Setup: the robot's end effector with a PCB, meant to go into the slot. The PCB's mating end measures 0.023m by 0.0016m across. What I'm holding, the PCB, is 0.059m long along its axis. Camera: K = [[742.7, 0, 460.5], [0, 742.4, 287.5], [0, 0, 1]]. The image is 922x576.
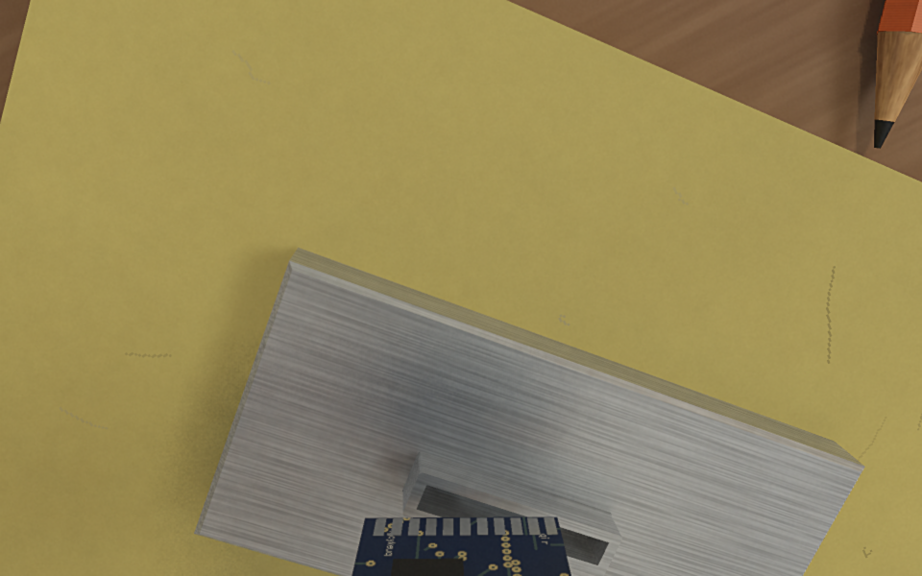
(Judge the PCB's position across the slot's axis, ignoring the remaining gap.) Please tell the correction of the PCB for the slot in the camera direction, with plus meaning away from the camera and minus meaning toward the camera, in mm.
+3.9 mm
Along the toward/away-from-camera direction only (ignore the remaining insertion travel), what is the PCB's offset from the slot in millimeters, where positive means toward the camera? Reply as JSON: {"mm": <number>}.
{"mm": 3.9}
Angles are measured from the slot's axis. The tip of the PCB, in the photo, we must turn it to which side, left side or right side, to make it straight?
left
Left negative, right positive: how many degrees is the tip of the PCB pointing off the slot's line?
3.8°
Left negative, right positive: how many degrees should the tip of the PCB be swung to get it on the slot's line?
-3.8°
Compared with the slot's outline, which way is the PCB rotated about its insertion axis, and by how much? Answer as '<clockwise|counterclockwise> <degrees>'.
counterclockwise 21.9
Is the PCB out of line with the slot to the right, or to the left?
left
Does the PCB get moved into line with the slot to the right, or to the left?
right
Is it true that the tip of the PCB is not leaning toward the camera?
Yes
